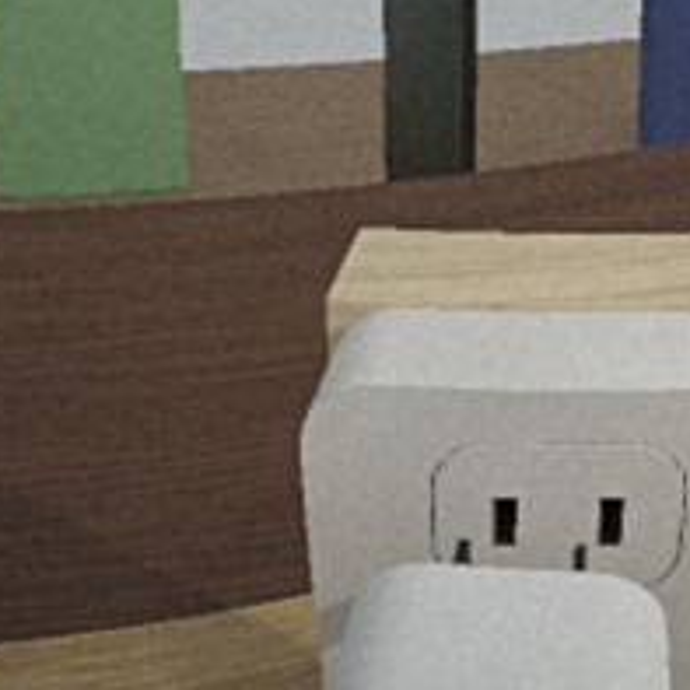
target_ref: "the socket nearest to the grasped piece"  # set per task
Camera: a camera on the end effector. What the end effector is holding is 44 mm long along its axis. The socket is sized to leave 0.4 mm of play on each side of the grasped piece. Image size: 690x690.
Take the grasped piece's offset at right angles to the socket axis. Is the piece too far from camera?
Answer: No
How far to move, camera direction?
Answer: 2.0 mm away from the camera.
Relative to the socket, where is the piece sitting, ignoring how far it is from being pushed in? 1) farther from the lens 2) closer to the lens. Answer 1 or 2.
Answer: 2
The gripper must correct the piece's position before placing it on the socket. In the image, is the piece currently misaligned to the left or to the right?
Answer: To the left
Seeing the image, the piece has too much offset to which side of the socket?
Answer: The left
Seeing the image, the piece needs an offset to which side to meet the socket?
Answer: The right
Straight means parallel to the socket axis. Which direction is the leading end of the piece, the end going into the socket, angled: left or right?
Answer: right
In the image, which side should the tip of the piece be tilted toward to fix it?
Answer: Left
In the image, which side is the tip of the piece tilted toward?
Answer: Right
